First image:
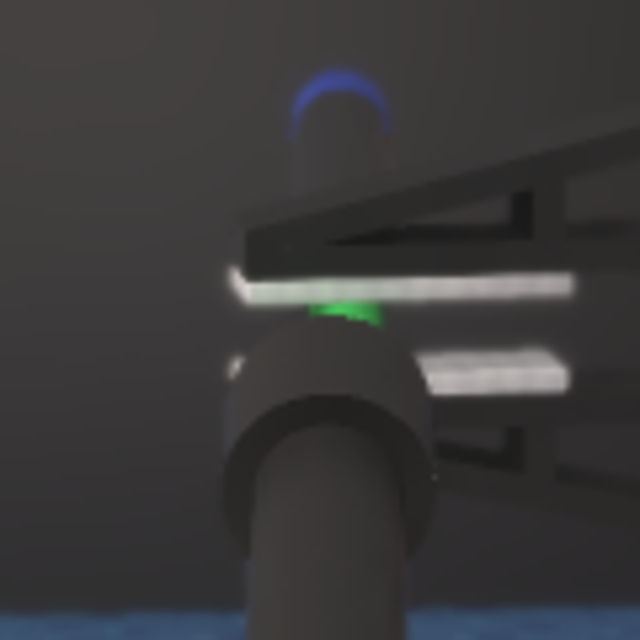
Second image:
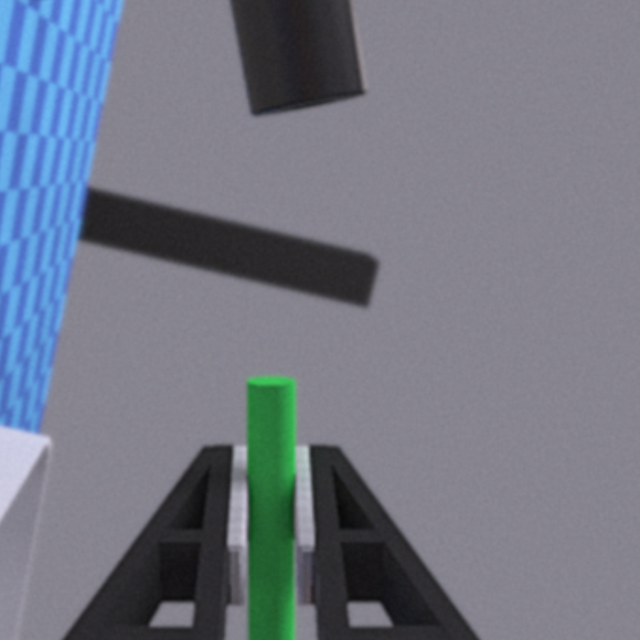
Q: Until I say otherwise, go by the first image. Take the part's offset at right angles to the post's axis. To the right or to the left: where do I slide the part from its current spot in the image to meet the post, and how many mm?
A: To the right, 1.2 mm
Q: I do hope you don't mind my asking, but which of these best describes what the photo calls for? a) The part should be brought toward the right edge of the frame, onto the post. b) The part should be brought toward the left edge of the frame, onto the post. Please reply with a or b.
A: a
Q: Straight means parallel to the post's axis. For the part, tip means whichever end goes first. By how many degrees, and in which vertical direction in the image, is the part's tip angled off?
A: 10.5° up
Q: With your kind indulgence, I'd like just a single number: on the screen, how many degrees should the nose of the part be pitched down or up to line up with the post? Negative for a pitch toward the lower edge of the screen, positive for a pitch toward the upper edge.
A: -10.5°
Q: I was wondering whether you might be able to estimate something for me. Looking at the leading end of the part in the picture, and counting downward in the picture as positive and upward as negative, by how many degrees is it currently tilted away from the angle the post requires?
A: -10.5°
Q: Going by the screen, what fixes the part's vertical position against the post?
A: Bring it lower
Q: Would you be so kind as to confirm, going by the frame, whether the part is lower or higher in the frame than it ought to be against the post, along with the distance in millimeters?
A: Higher, 3.9 mm
